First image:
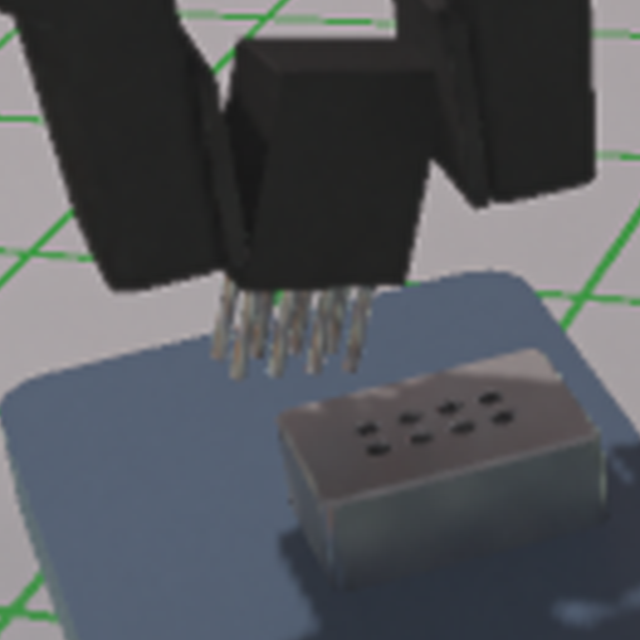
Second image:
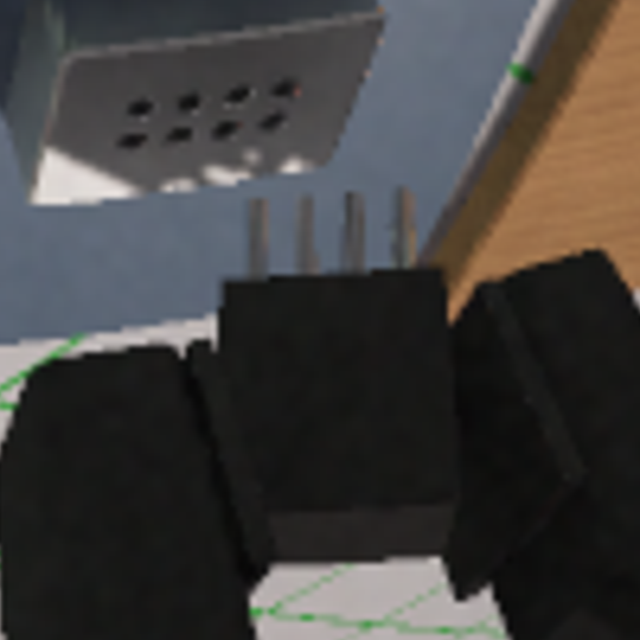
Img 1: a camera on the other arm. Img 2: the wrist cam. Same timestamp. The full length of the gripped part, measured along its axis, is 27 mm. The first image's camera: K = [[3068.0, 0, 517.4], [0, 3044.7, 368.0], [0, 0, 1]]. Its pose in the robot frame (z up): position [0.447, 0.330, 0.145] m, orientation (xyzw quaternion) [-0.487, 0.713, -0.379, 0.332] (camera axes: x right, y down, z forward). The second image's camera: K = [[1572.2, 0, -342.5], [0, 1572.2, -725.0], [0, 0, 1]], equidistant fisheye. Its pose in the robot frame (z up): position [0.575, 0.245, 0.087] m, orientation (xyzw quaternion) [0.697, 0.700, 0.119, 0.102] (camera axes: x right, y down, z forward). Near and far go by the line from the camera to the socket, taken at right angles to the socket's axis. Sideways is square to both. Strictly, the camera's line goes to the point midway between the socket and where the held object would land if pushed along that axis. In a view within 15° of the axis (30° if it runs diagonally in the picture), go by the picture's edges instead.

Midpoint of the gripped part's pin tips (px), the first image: (285, 362)
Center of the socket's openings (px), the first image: (435, 422)
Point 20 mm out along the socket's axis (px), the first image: (404, 204)
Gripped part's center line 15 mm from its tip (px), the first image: (316, 197)
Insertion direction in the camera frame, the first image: [0.11, 0.86, 0.49]
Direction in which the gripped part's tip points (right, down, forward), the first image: [-0.20, 0.89, 0.41]
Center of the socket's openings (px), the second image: (208, 118)
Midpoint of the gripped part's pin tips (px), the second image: (327, 213)
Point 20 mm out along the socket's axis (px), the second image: (298, 348)
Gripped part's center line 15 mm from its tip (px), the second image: (329, 380)
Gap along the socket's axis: 4 mm
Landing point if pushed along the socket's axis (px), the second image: (309, 173)
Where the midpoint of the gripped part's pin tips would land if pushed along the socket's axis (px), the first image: (292, 405)

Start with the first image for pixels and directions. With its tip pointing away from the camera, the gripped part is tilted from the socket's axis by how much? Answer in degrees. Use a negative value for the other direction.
-3.0

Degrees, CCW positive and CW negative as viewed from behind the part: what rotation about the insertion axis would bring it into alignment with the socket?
-12.7°

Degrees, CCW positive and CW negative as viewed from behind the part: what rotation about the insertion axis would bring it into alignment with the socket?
-12.7°

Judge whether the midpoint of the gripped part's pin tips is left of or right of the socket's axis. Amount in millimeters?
11 mm left

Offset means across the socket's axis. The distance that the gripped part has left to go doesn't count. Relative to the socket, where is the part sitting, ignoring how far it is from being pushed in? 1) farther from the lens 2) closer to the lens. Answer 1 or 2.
1

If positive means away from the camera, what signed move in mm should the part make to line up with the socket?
-6 mm

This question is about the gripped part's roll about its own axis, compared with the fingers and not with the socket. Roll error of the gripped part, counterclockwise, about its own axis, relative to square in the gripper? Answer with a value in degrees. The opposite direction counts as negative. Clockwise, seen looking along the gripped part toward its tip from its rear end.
+12.6

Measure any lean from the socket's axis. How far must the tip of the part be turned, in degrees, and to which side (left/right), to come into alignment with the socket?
18.1 degrees, right

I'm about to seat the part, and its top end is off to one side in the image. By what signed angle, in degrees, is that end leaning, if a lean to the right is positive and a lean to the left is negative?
18.1°

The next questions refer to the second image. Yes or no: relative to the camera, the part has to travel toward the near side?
Yes

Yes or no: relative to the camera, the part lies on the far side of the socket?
Yes
